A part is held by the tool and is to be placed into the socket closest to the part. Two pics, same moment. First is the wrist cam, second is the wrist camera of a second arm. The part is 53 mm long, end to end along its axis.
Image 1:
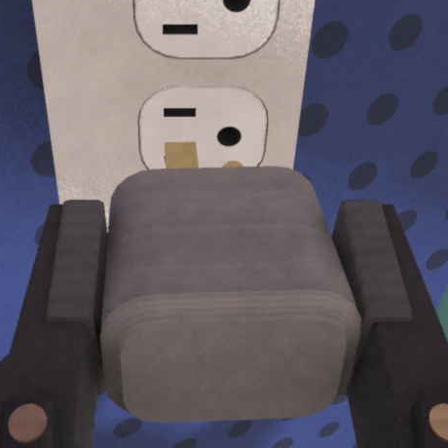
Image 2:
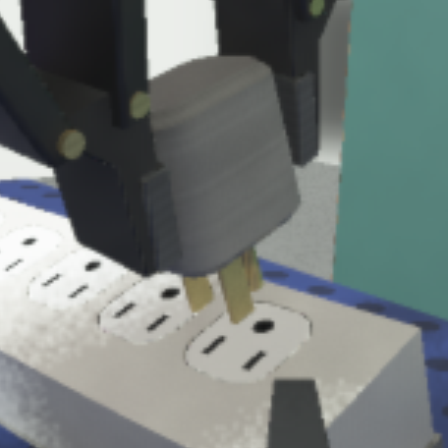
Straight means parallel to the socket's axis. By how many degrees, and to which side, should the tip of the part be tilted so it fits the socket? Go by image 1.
3° to the right

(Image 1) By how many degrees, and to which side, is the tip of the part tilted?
3° to the left

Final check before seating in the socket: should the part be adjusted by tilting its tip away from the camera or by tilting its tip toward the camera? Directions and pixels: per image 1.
It should be adjusted by tilting its tip 4° toward the camera.
